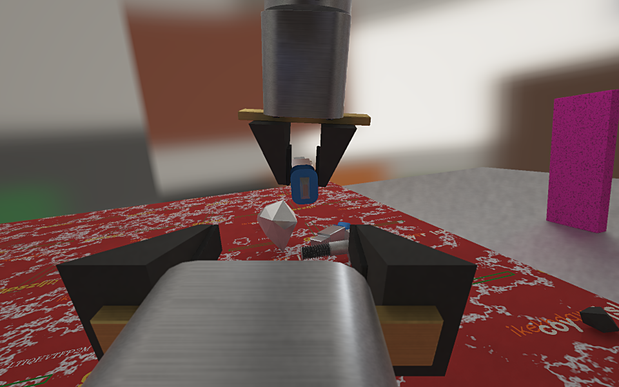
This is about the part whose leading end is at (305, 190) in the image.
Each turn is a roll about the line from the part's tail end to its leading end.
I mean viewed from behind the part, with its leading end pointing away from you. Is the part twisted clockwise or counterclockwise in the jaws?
clockwise
